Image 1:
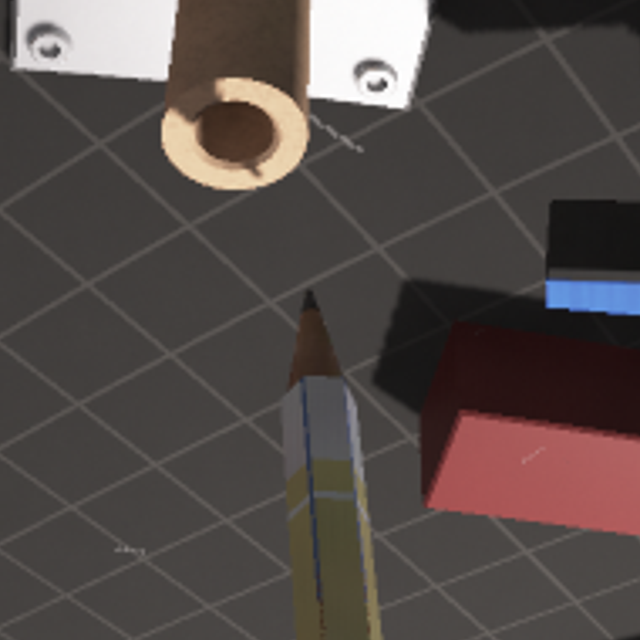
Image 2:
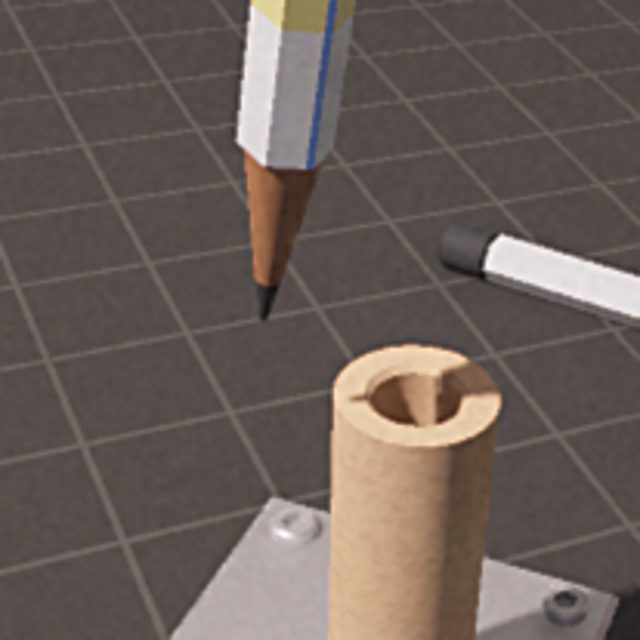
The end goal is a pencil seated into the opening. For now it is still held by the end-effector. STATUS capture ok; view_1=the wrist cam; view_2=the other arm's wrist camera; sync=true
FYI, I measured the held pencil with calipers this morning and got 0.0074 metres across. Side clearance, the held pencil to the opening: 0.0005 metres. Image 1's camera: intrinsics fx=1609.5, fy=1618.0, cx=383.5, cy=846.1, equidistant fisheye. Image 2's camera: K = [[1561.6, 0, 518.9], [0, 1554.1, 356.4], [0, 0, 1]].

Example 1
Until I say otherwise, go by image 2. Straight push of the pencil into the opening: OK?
No. Tilt the pencil's rear end 6° left and 5° to the far side, pivoting on its leading end. Shift the pencil 14 mm right and 5 mm to the far side. Then guide it straight in.
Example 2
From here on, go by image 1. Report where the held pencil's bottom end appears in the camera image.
(308, 291)
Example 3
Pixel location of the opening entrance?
(234, 135)
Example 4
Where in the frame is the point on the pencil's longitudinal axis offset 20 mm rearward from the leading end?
(319, 417)
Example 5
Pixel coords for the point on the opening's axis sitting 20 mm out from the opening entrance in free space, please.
(225, 265)
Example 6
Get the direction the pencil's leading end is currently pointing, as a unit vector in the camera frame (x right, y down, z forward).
[-0.08, -0.84, 0.54]
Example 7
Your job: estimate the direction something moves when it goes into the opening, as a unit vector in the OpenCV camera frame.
[-0.02, -0.90, 0.44]
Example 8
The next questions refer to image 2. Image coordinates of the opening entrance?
(417, 394)
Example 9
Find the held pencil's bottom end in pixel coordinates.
(263, 318)
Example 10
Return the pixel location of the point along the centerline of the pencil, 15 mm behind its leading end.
(282, 172)
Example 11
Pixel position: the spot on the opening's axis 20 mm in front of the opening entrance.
(428, 206)
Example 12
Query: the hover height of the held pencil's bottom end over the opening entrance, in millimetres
11 mm
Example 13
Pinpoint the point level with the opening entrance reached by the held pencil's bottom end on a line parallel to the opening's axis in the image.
(264, 423)
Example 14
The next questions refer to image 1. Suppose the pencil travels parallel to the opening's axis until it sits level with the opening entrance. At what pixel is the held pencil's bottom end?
(309, 220)
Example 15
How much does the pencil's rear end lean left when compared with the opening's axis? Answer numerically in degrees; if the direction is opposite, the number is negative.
-3
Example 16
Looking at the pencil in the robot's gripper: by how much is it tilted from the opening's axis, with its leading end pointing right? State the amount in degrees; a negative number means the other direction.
-3
